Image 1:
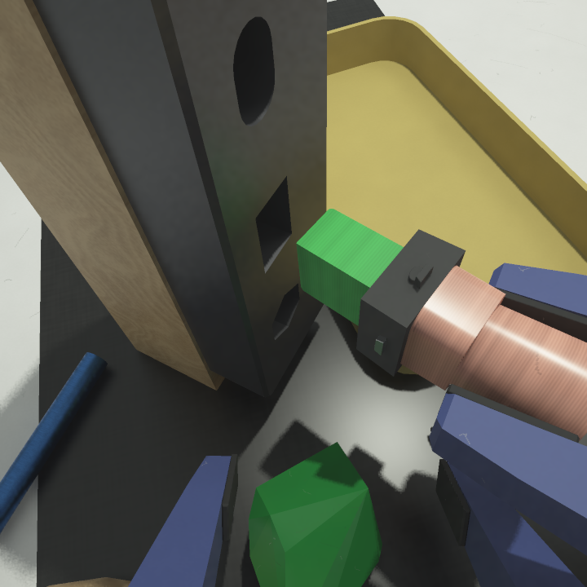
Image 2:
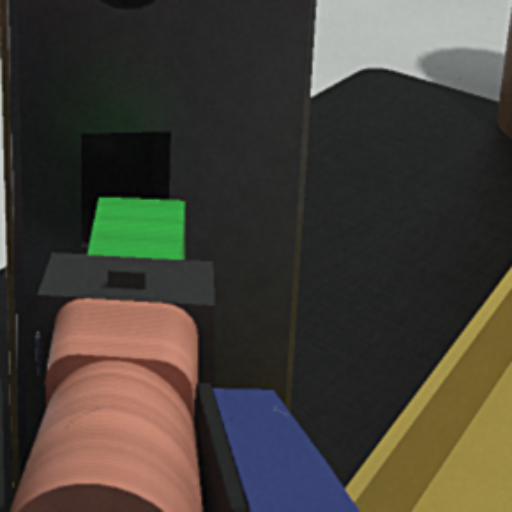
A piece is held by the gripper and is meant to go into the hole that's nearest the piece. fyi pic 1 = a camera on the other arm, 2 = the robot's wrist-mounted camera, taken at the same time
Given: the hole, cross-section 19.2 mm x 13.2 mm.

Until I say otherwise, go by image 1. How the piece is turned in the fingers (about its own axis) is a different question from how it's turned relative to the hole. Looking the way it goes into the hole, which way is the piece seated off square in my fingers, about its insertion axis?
Counterclockwise
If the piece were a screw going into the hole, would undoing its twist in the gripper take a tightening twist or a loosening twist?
It would take a tightening twist of 5 degrees.
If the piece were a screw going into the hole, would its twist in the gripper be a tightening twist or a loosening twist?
It would be a loosening twist of 5 degrees.
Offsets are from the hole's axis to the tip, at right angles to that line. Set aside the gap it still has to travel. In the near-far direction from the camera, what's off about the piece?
It's too far from the camera.
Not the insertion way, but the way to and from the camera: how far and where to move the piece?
5.1 mm closer to the camera
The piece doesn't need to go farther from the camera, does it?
No, it doesn't.
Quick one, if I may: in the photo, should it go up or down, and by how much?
Up, 1.7 mm
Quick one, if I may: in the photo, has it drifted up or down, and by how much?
Down, 1.7 mm
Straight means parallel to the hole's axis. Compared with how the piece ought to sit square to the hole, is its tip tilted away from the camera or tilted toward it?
Away from the camera
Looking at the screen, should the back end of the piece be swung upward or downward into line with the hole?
upward
